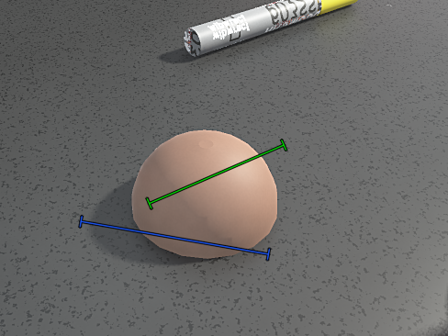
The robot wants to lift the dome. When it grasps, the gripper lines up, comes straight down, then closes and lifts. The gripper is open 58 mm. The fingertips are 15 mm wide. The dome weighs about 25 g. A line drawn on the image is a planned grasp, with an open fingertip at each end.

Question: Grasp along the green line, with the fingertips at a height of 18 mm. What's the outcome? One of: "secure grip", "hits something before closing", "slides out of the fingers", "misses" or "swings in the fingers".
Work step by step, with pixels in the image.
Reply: Open fingertips: (149, 203) and (283, 145)
Way in: clear.
The fingers overlap it by 10 mm from their tips.
They meet a corner or a slope.
That's too steep for friction to hold.
Answer: slides out of the fingers
